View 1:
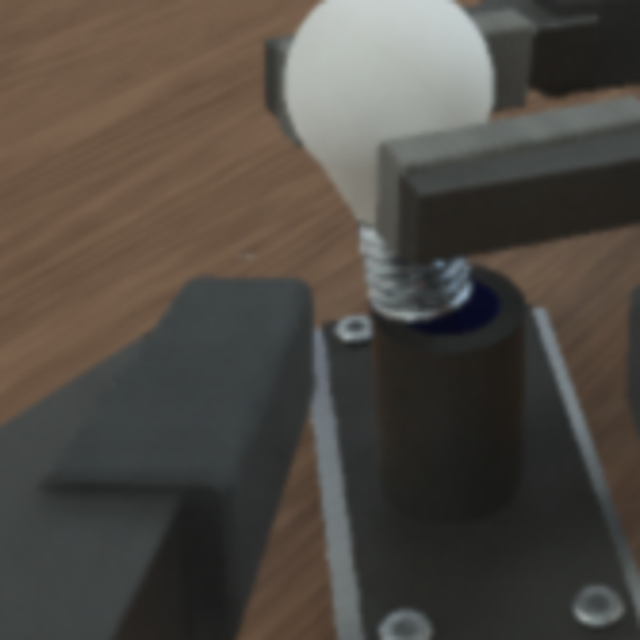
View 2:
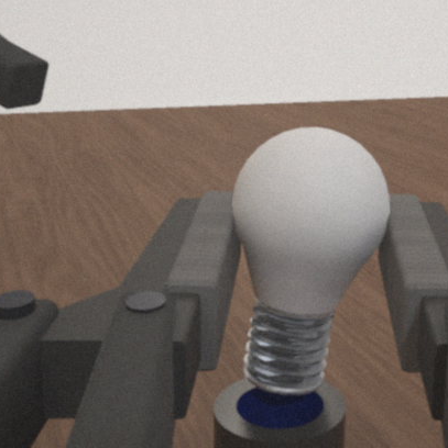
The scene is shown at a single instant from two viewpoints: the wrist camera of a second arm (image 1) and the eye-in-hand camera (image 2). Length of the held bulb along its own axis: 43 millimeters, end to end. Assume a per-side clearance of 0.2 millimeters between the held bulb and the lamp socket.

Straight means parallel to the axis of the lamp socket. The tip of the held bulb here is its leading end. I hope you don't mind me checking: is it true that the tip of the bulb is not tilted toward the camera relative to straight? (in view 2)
No
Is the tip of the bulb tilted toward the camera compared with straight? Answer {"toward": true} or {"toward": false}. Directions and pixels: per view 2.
{"toward": true}
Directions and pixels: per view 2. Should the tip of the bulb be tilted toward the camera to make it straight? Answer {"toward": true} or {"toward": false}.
{"toward": false}
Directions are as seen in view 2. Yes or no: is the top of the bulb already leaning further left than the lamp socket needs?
no
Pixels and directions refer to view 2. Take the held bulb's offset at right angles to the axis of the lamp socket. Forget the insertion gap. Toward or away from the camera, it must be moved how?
Toward the camera
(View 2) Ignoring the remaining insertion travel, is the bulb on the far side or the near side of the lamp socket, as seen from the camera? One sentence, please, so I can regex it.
It is on the far side.
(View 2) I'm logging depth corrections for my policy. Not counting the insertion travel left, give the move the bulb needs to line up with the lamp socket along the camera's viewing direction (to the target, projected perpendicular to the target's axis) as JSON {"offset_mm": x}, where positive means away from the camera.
{"offset_mm": -4.1}
